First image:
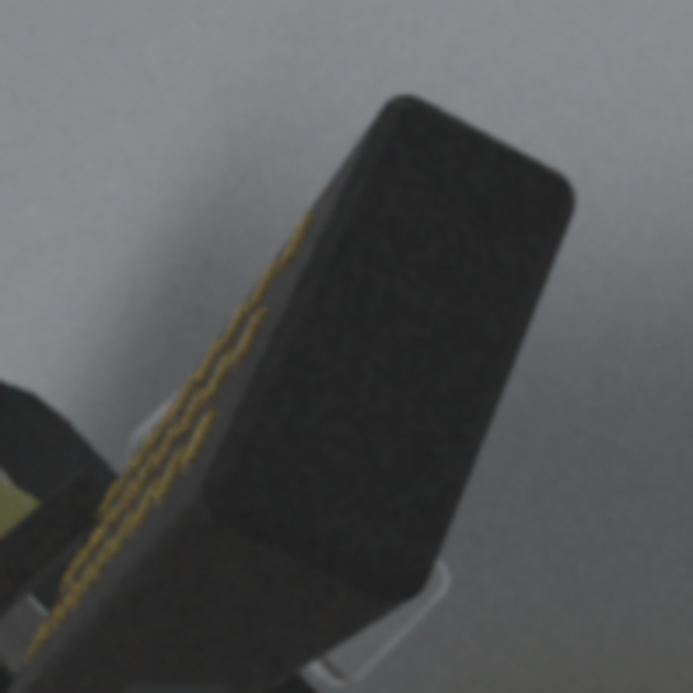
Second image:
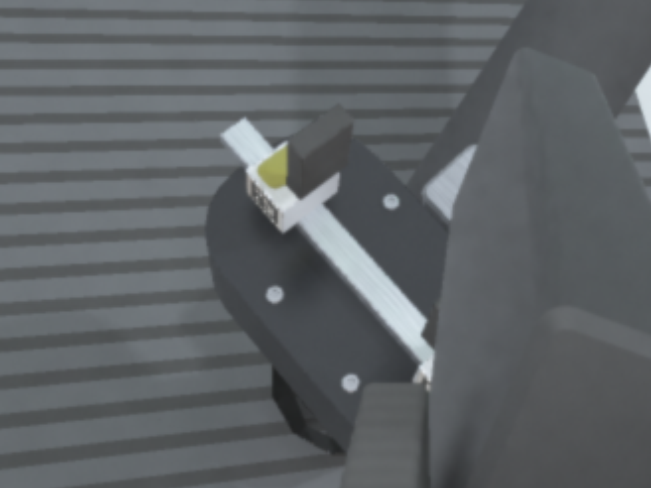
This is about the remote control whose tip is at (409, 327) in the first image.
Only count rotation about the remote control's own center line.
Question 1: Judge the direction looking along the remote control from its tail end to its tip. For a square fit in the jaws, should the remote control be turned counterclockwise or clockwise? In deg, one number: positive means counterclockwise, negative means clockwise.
22
